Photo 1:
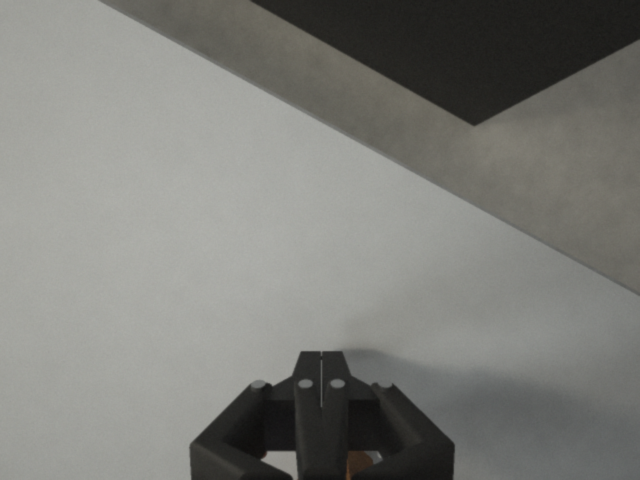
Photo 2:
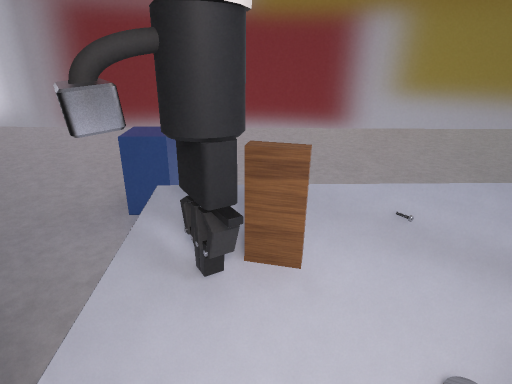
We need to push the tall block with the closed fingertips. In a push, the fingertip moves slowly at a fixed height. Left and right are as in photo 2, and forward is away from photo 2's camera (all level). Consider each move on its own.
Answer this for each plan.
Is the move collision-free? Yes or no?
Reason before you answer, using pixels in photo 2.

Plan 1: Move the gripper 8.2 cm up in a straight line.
Path of the gripper's tip: (209, 268) to (205, 173)
Height above the table: 1.3 cm to 9.5 cm
Nothing is in the way.
Answer: Yes

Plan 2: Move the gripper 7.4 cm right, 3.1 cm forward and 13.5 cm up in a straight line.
Path of the gripper's tip: (209, 268) to (306, 95)
Height above the table: 1.3 cm to 14.8 cm
After 5.4 cm, a finger hits the tall block at (244, 167).
Answer: No

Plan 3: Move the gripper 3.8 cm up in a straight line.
Path of the gripper's tip: (209, 268) to (208, 227)
Height above the table: 1.3 cm to 5.0 cm
Nothing is in the way.
Answer: Yes
